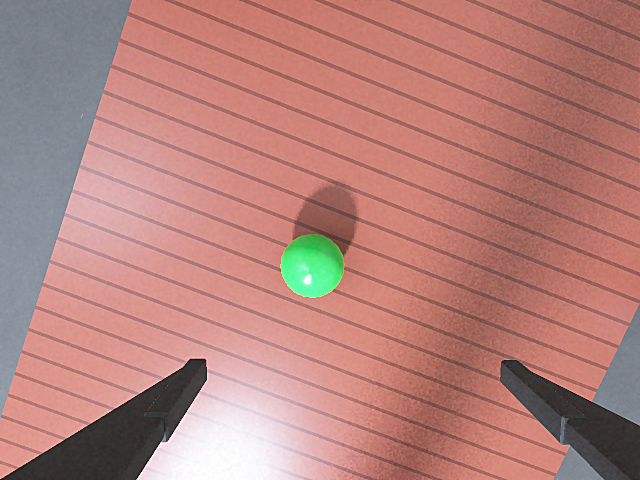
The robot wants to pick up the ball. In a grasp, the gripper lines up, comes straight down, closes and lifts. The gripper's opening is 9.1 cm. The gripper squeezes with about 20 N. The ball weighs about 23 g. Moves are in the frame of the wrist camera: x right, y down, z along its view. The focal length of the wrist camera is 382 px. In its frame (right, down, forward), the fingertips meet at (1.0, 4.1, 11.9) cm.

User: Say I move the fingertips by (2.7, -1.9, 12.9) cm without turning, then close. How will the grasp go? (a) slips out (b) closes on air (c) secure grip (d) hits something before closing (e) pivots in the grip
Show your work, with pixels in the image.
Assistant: Open fingertips: (307, 273) and (447, 274)
Their height above the table: 2.7 cm
Way in: a finger hits the ball at (305, 273).
Answer: d

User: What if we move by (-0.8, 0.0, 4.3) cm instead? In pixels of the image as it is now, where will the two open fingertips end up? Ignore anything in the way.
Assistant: (219, 334) and (433, 335)

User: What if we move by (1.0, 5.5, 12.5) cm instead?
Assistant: (280, 389) and (423, 390)
